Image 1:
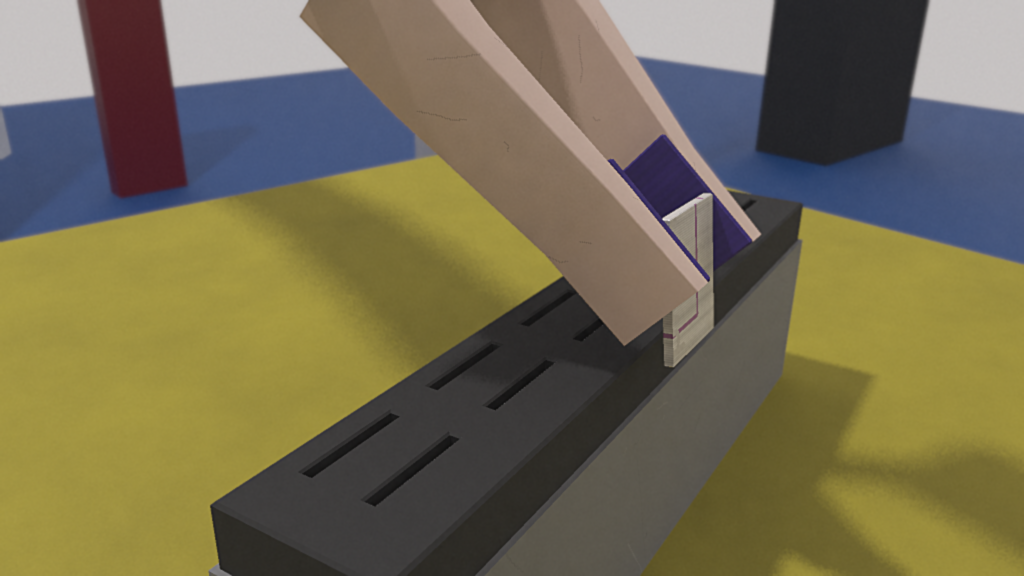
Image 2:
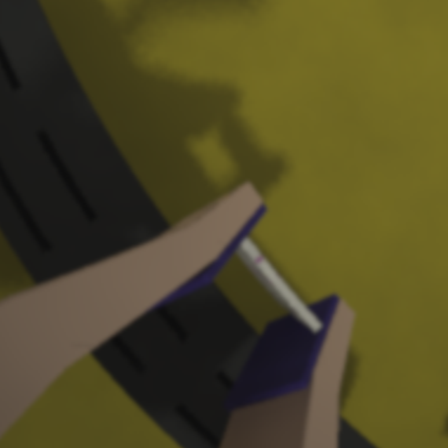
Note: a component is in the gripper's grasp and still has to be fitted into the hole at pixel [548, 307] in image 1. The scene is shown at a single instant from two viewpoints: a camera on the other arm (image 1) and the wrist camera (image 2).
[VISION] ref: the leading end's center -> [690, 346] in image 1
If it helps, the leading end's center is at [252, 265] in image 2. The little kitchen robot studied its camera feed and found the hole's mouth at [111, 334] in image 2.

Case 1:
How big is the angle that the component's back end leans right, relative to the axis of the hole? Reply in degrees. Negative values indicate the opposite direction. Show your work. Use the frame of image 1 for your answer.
Leading end at [690, 346]
30 mm back along its center line: [687, 215]
If it were straight, that would be at [703, 217]
The difference has a component of 15.2 px left
At about 4.86 px/mm, that's 15.2 / 4.86 = 3.1 mm
Its back end leans asin(3.1 / 30) = 6° that way, so its leading end points right
Answer: -6
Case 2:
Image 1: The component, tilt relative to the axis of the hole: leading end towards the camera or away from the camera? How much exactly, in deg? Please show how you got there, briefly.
If it were straight, the component would be seen about 64° from end-on
It's seen about 67° from end-on
Its back end leans 67 - 64 = 3° away from the camera, so its leading end points towards the camera
Answer: Towards, 3°
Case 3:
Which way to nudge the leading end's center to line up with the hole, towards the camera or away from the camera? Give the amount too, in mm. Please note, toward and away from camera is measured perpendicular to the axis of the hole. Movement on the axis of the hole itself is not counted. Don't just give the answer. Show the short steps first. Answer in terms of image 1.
Image 1: leading end at [690, 346], hole at [548, 307]
Image 2: leading end at [252, 265], hole at [111, 334]
Let g be the gap along the axis, d the offset away from image 1's camera, and s the offset to the right in image 1
s ≈ 33.7 mm
In image 1 it looks -7.8 mm out along the axis: 0.91 g + 0.41 d - 0.04 s = -7.8
In image 2 it looks 38.8 mm across the axis (right is positive): -0.8 d + 0.6 s = 38.8
Solving: g = 3.4 mm, d = -23.2 mm
Answer: Away, 23.2 mm
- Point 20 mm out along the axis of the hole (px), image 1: [551, 232]
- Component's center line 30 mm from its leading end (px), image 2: [279, 284]
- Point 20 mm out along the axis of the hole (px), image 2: [116, 353]
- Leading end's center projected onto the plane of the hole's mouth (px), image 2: [248, 264]
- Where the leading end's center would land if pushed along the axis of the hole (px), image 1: [688, 359]
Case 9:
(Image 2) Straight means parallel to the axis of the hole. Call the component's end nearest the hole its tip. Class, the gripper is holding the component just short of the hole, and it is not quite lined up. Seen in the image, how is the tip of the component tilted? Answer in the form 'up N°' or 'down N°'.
up 4°
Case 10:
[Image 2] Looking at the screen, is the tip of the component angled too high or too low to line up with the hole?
Too high
